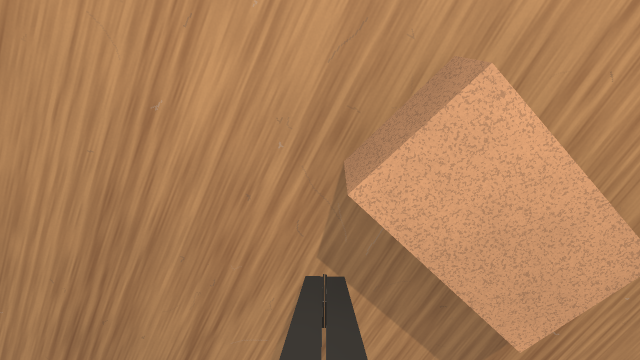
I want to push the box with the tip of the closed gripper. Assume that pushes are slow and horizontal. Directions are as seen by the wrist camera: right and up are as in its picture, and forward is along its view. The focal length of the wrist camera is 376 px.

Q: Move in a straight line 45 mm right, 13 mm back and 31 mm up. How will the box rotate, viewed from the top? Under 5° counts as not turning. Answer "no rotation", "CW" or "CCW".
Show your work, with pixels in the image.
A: The push goes from (324, 286) to (444, 214).
In the image, it goes mostly right.
The center of mass is at (488, 208). Projected to the push's height, it's at (478, 197).
The push's line passes through the center of mass.
Pushing right, through the center of mass, slides it with almost no turn.
Answer: no rotation
